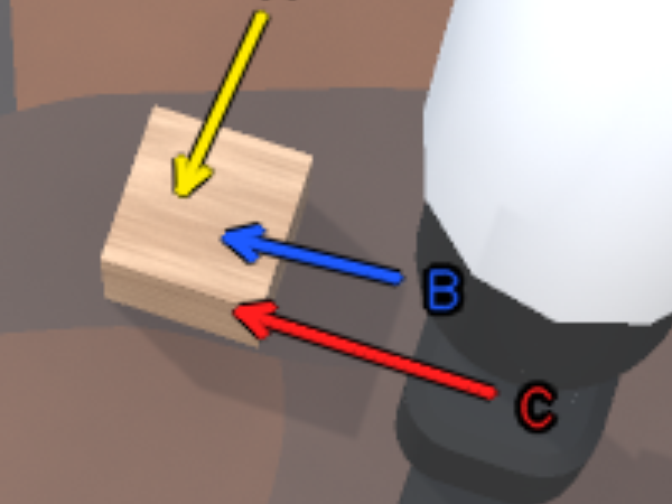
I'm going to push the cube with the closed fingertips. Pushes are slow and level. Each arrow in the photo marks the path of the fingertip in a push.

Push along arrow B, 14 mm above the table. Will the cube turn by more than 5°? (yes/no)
no
